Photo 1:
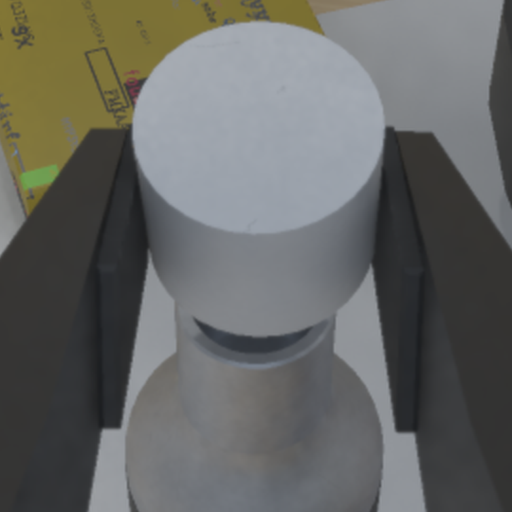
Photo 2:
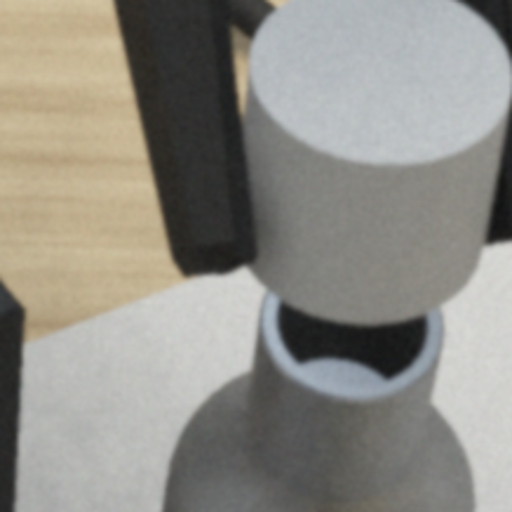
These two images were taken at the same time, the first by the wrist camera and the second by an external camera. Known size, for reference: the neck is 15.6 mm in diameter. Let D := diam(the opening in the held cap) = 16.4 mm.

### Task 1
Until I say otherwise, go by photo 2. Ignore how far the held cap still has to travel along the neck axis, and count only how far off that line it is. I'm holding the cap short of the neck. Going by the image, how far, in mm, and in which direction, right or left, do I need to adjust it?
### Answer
0.9 mm, right
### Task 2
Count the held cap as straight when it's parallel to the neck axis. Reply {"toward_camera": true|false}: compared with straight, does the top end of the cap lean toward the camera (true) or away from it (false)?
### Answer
{"toward_camera": false}
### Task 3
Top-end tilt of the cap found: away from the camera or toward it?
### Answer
The top end is tilted 7° away from the camera.
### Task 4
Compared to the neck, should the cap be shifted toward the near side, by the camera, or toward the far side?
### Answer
Toward the near side, 0.9 mm.
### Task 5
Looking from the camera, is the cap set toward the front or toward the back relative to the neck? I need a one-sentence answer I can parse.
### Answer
It is set toward the back.
